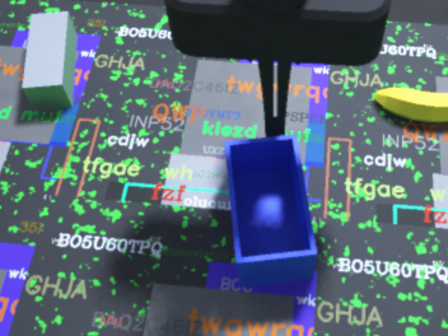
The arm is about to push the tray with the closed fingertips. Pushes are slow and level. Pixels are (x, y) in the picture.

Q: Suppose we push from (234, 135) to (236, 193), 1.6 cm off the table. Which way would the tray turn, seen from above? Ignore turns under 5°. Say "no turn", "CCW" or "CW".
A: CCW

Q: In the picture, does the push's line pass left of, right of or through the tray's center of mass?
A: Left of it
